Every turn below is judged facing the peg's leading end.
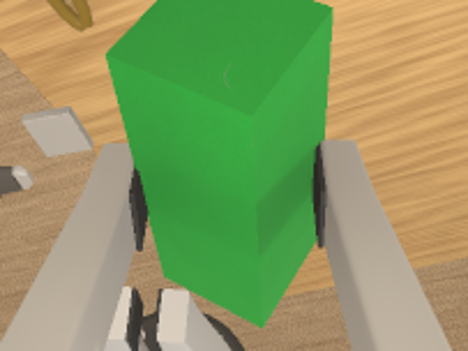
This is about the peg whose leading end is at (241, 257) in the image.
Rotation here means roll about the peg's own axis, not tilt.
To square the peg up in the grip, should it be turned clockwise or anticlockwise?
clockwise

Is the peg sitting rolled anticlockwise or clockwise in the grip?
anticlockwise
